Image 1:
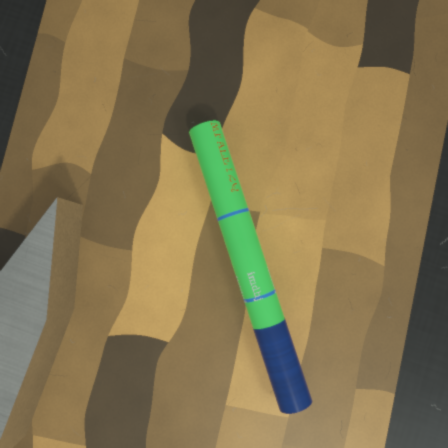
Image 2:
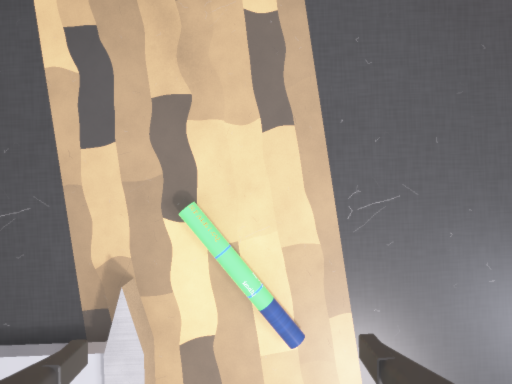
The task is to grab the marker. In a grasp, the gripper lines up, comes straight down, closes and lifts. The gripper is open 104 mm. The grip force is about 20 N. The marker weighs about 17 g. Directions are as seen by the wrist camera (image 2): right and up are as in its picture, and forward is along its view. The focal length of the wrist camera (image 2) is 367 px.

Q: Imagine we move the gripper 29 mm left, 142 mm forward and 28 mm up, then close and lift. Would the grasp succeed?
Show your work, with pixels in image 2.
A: Open fingertips: (134, 235) and (269, 233)
Their height above the table: 19 mm
Way in: clear.
Between the pads: nothing. They close 3 mm short of it.
Answer: No

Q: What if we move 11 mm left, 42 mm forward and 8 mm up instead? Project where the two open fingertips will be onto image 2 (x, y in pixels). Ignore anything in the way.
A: (105, 298) and (313, 294)

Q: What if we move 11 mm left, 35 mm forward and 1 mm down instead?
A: (99, 321) and (315, 316)

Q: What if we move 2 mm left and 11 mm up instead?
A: (82, 323) and (352, 318)

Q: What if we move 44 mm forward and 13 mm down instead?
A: (128, 339) and (334, 335)

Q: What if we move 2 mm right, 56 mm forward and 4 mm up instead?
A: (139, 298) and (332, 294)

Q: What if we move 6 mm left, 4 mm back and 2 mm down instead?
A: (67, 362) and (346, 356)

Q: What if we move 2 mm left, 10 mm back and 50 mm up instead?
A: (71, 224) and (361, 220)
